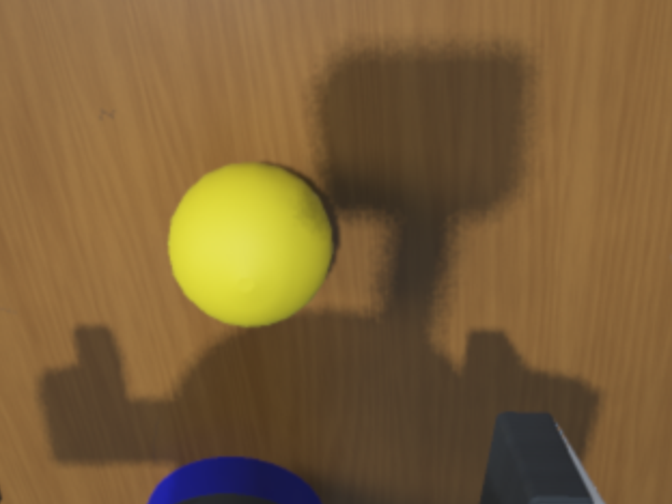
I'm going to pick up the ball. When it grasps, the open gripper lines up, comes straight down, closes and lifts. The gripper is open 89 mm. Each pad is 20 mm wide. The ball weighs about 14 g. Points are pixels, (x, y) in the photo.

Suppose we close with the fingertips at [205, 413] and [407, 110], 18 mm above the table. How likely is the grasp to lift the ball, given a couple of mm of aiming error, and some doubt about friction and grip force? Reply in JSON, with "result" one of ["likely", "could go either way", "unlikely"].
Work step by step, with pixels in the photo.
Way in: clear.
The fingers overlap it by 18 mm from their tips.
Width at the pads: 35 mm
Once gripped, the pads press on it about 5° from head-on.
Weight: about 14 g
Center of mass: [250, 245], 10 mm horizontally from the middle of where it's gripped
The pads can hold that.
Answer: {"result": "likely"}
